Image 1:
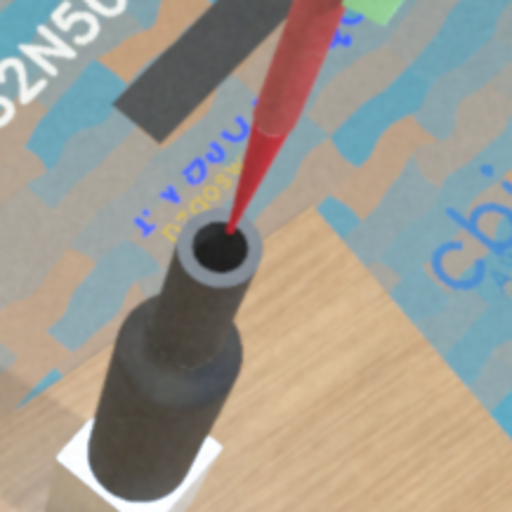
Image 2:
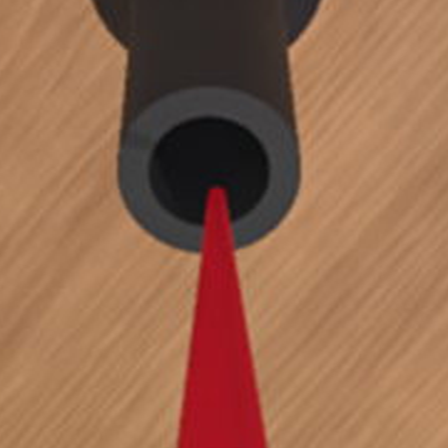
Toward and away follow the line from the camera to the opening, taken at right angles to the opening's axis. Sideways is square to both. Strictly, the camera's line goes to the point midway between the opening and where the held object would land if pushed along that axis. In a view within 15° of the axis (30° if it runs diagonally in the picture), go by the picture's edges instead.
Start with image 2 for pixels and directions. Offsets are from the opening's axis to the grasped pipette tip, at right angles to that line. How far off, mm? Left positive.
-0.7 mm
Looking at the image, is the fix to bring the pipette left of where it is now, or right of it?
The fix is to bring it left.
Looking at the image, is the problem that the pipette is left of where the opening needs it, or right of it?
It's right of it.
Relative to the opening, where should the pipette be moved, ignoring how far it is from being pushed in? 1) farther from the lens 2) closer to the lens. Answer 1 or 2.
1
